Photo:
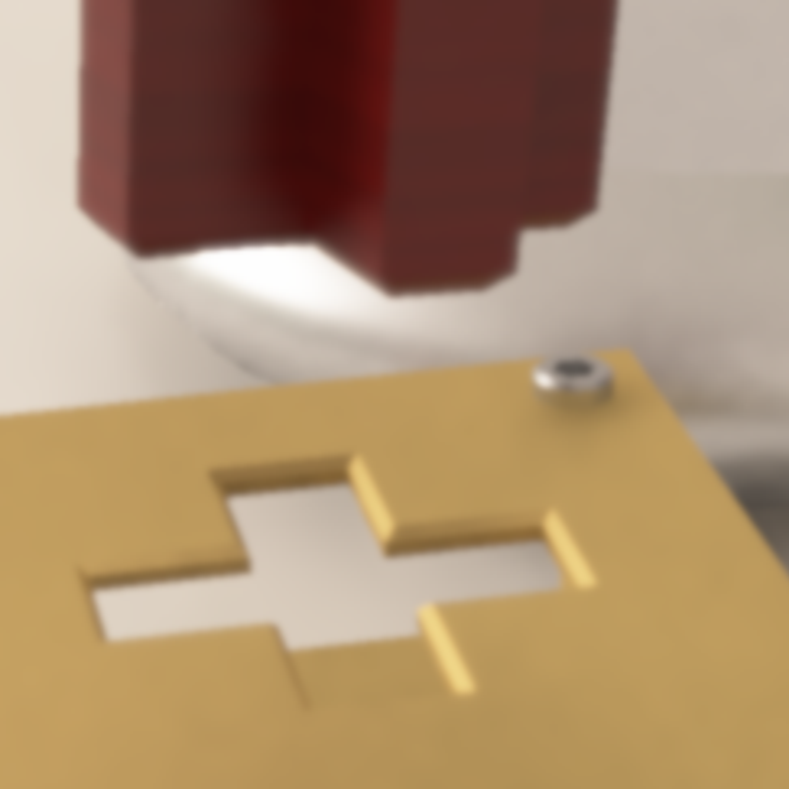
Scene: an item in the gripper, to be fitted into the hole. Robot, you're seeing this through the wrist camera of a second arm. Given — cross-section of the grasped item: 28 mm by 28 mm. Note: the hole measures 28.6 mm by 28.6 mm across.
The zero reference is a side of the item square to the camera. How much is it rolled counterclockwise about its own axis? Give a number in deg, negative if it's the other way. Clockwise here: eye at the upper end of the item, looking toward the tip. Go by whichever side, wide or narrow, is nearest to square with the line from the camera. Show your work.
Across its tip, its midline runs from (120, 246) to (544, 215)
Square to the camera, that would run from (107, 219) to (569, 242)
So it's rolled about 25° counterclockwise
Answer: 25
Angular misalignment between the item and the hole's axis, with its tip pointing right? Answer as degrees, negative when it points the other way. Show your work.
Tip at (337, 230)
10 mm back along its center line: (349, 45)
If it were straight, that would be at (338, 52)
The difference has a component of 10.5 px right
At about 18.72 px/mm, that's 10.5 / 18.72 = 0.6 mm
Its upper end leans asin(0.6 / 10) = 3° that way, so its tip points left
Answer: -3
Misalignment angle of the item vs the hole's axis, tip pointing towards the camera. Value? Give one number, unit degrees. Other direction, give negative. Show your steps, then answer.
If it were straight, the item would be seen about 67° from end-on
It's seen about 75° from end-on
Its upper end leans 75 - 67 = 8° away from the camera, so its tip points towards the camera
Answer: 8
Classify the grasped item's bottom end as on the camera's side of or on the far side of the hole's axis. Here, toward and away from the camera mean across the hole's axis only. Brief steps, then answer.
Tip at (337, 230), hole at (332, 572)
Gap along the axis ≈ 22.1 mm
Pushed straight in, it lands at (336, 581)
Its miss has a component of 8.7 px towards the camera
Scale that way ≈ 8.21 px/mm
Offset = 8.7 / 8.21 = 1.1 mm
Answer: camera's side
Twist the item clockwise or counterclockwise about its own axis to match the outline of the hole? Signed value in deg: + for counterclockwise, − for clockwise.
-11
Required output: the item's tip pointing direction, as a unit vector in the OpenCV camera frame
[-0.03, 0.87, 0.49]
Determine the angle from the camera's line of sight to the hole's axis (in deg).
61°
